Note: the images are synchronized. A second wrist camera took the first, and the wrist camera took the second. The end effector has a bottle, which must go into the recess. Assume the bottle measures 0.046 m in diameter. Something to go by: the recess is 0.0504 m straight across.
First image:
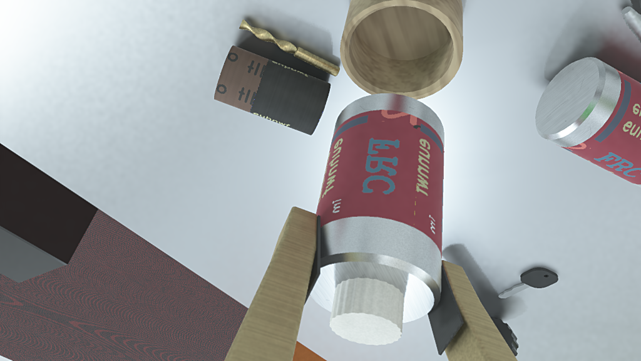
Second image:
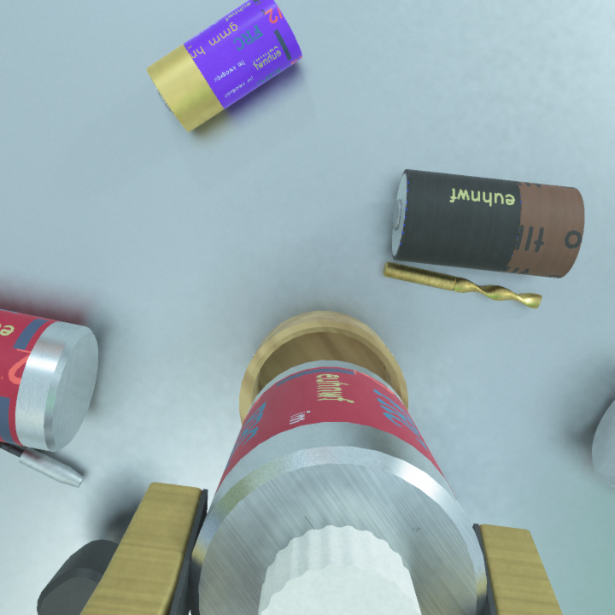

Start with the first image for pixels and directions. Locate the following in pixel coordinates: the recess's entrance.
(400, 54)

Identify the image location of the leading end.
(389, 132)

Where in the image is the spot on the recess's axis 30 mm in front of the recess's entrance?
(395, 95)

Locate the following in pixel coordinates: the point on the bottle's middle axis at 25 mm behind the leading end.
(383, 176)

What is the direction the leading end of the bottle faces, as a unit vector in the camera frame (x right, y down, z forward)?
[0.17, -0.76, 0.63]

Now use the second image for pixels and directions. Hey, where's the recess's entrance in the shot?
(323, 404)

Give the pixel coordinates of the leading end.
(327, 443)

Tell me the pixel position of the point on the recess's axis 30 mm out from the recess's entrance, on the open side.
(325, 428)

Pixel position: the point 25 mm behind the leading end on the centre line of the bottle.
(329, 476)

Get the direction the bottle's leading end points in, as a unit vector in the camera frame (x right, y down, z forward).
[0.01, -0.10, 0.99]

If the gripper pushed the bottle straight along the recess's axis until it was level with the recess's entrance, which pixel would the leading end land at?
(324, 398)

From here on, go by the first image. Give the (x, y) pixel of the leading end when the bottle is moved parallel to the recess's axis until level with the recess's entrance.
(398, 58)

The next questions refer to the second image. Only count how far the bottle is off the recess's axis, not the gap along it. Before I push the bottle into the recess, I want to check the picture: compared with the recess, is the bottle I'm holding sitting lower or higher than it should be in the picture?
higher

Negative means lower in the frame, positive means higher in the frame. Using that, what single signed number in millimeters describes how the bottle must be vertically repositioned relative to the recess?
-2.1 mm

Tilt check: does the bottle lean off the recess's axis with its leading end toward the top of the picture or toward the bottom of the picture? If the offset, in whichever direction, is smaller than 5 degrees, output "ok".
ok
